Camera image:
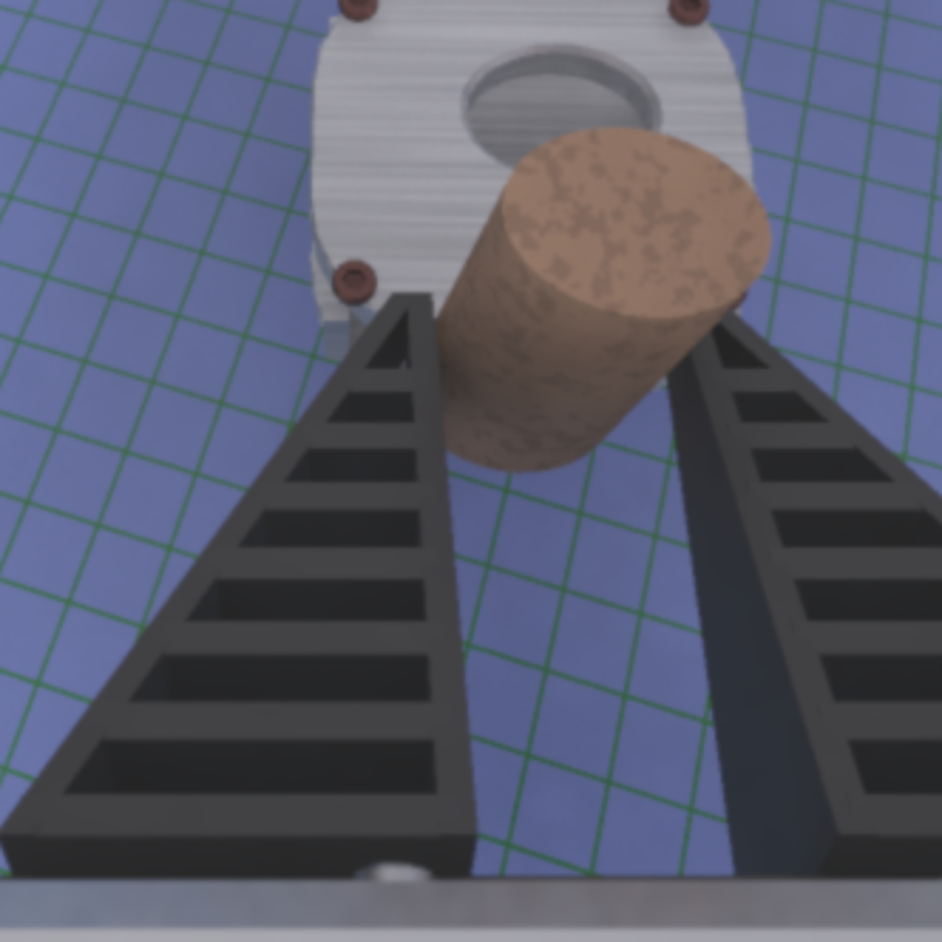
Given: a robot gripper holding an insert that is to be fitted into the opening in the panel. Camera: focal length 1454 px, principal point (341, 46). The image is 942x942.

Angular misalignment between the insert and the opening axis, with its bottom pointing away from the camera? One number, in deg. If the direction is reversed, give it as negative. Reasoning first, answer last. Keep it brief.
Bottom at (512, 393)
30 mm back along its center line: (594, 279)
If it were straight, that would be at (547, 287)
The difference has a component of 22.8 px away from the camera
At about 10.67 px/mm, that's 22.8 / 10.67 = 2.1 mm
Its upper end leans asin(2.1 / 30) = 4° that way, so its bottom points toward the camera
Answer: -4
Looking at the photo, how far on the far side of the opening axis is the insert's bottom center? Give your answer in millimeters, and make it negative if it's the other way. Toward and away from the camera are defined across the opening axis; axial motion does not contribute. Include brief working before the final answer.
Bottom at (512, 393), opening at (561, 110)
Gap along the axis ≈ 5.0 mm
Pushed straight in, it lands at (507, 407)
Its miss has a component of 298.9 px toward the camera
Scale that way ≈ 8.09 px/mm
Offset = 298.9 / 8.09 = 36.9 mm
Answer: -36.9
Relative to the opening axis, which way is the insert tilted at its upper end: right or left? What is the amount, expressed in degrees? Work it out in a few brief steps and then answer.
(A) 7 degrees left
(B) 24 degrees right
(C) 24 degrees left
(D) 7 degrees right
Bottom at (512, 393)
30 mm back along its center line: (594, 279)
If it were straight, that would be at (547, 287)
The difference has a component of 43.0 px right
At about 11.75 px/mm, that's 43.0 / 11.75 = 3.7 mm
Its upper end leans asin(3.7 / 30) = 7° that way, so its bottom points left
Answer: D
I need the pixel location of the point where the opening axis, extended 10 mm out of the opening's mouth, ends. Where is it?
(572, 68)
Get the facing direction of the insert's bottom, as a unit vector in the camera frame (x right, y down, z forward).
[-0.14, 0.53, 0.84]
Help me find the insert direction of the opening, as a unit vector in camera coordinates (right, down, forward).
[0.00, 0.51, 0.86]
